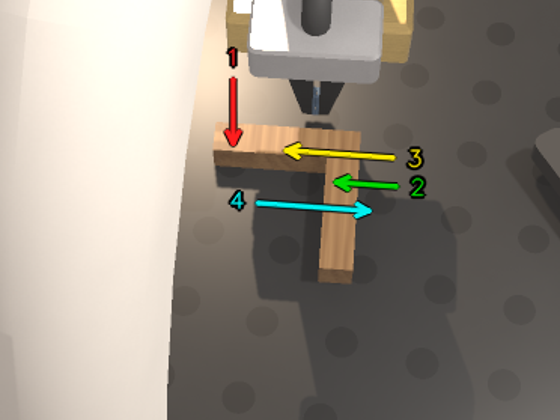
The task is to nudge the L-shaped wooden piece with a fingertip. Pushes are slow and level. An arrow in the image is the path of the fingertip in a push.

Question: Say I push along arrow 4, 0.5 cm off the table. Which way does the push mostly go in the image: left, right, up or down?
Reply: right

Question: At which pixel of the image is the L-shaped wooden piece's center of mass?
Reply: [310, 180]

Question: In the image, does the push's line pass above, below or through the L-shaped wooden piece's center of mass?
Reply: Below it

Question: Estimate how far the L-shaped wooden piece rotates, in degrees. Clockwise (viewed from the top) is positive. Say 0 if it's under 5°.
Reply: -18
